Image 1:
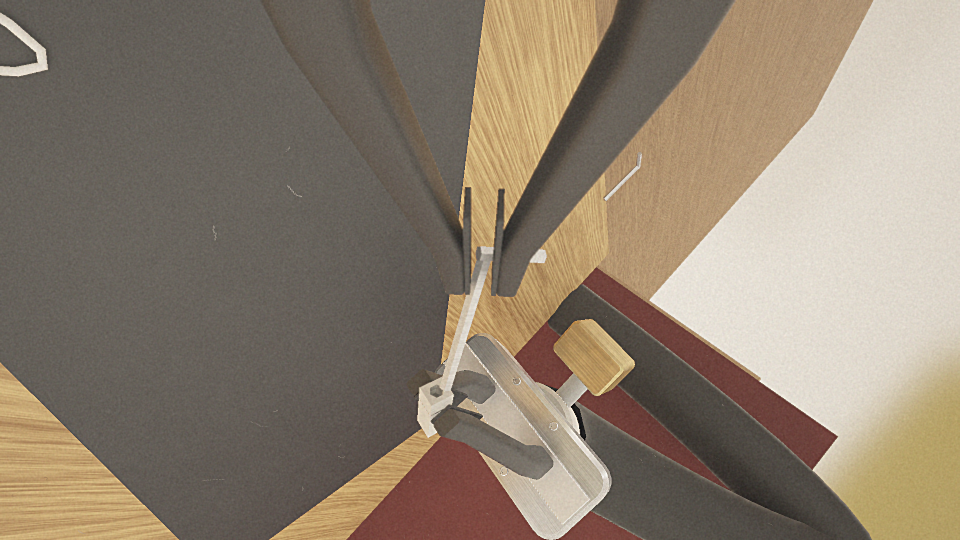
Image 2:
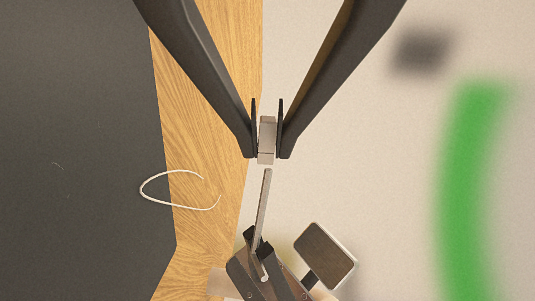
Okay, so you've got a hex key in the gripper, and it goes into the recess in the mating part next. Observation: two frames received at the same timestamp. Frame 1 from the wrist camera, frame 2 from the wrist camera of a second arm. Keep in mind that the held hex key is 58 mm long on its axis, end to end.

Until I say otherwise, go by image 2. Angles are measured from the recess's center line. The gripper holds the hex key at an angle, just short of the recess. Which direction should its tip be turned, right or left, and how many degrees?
Left, 4 degrees

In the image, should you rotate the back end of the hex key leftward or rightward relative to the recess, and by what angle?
Rightward, 4°

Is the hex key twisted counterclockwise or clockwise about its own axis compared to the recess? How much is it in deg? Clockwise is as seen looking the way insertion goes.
17 degrees clockwise

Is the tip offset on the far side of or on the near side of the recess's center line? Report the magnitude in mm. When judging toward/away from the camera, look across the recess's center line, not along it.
2 mm to the near side

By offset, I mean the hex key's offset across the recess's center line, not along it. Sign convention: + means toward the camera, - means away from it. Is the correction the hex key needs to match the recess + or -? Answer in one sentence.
The correction is -.

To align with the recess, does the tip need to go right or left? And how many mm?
3 mm left

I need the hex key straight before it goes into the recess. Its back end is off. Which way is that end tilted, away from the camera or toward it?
Toward the camera.

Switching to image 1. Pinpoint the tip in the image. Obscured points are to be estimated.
(445, 387)

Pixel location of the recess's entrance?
(436, 391)

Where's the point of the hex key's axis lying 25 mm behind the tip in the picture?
(461, 333)

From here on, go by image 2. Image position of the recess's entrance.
(264, 160)

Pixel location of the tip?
(268, 169)

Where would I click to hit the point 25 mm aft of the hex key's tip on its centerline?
(261, 209)

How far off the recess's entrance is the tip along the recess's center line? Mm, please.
4 mm

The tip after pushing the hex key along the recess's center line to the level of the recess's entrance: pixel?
(269, 162)

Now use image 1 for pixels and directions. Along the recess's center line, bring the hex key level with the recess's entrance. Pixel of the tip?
(444, 394)

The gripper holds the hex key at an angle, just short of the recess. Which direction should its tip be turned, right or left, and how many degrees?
Right, 7 degrees

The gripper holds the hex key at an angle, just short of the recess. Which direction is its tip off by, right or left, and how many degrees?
Left, 7 degrees

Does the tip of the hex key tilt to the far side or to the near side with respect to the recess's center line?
Near side

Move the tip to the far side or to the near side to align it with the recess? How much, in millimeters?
1 mm to the far side
